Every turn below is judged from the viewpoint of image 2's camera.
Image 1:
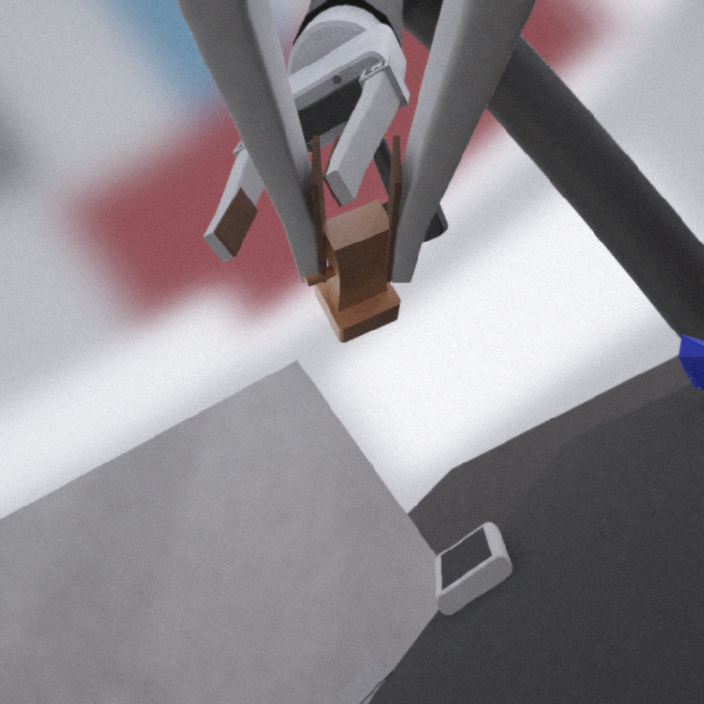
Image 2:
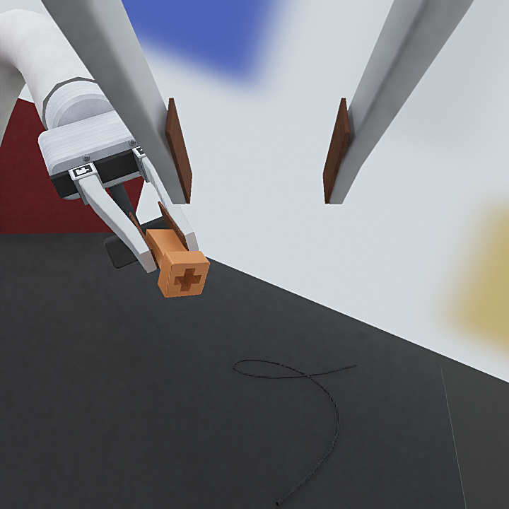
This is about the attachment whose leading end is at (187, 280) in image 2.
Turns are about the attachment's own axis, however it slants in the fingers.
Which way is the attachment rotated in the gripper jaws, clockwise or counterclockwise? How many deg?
clockwise, 26°
